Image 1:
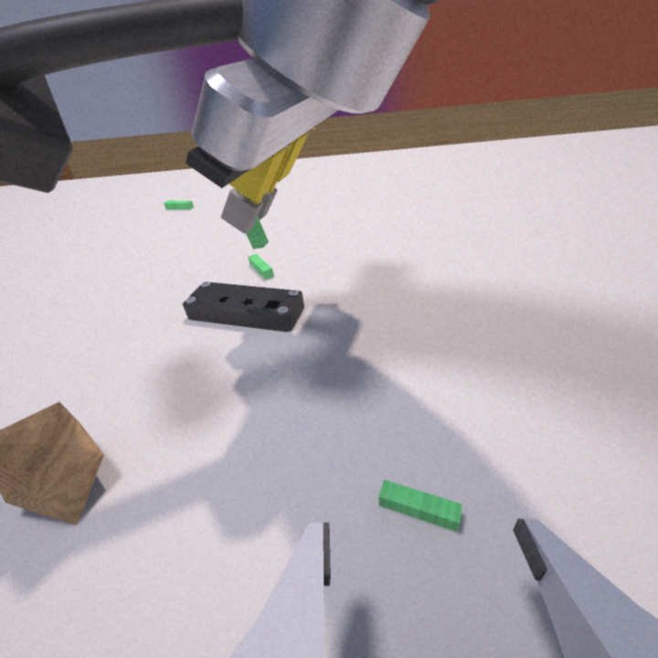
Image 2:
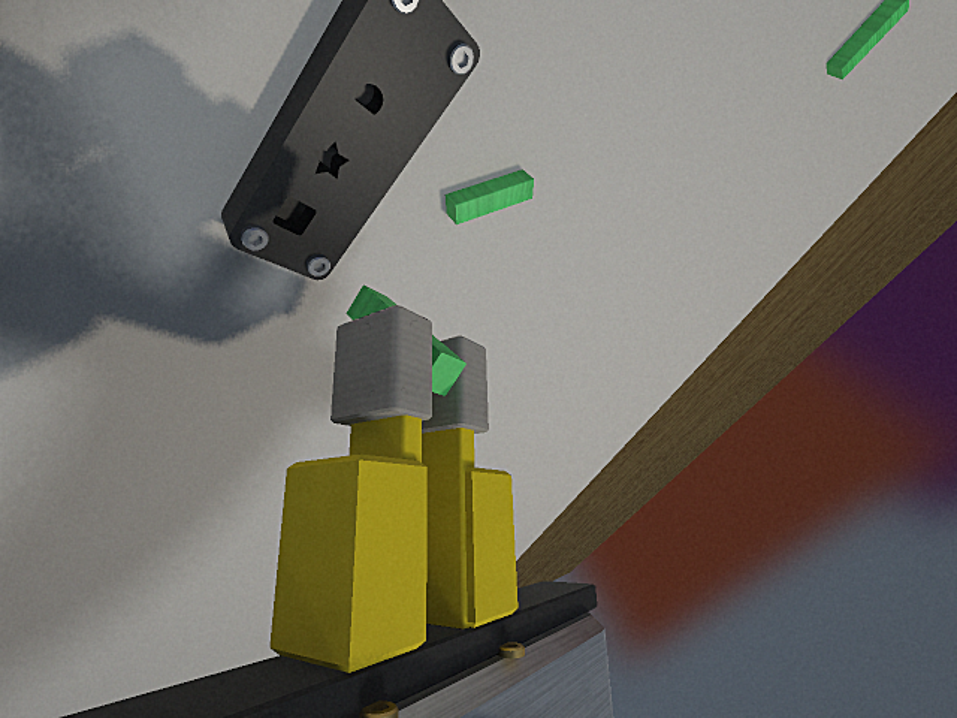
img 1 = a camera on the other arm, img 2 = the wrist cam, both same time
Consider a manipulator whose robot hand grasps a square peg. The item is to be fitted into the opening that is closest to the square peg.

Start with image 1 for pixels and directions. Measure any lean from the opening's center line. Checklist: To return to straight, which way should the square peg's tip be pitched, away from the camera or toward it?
The tip should be pitched 6° away from the camera.
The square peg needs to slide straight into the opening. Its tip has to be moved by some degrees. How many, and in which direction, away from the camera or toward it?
6 degrees, away from the camera.
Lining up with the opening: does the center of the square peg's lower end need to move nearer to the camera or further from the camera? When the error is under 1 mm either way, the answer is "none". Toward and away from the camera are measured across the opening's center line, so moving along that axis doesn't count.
Nearer
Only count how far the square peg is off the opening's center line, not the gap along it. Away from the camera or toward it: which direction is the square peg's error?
Away from the camera.
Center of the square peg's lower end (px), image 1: (260, 245)
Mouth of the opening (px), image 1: (272, 304)
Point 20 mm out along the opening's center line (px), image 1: (267, 279)
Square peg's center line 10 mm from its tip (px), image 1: (254, 230)
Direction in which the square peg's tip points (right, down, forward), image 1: [0.29, 0.77, 0.56]
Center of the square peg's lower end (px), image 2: (367, 305)
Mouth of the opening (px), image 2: (294, 216)
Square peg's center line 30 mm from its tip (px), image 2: (438, 370)
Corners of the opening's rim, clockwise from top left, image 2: (288, 195), (317, 210), (301, 236), (271, 222)
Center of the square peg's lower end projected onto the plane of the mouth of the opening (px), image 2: (317, 218)
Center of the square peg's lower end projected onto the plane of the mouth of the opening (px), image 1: (272, 299)
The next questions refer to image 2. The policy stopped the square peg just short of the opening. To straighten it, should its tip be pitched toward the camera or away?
Its tip should be pitched toward the camera.
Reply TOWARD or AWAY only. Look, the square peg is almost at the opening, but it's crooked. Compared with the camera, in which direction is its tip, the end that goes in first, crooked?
AWAY
